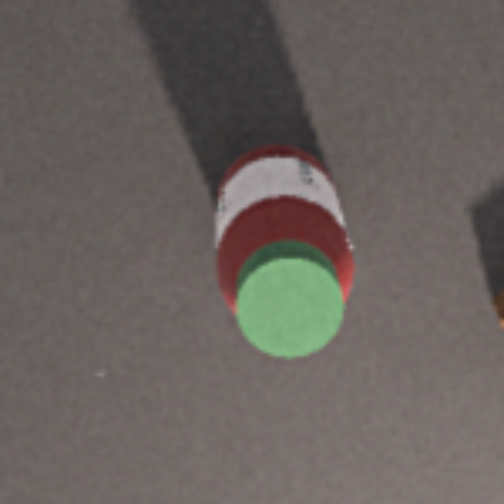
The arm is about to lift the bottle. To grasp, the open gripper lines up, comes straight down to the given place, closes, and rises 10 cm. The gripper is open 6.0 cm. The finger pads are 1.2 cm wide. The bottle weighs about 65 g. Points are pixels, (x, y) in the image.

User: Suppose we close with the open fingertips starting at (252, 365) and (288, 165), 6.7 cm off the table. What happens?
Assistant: It's held firmly, and lifts cleanly.
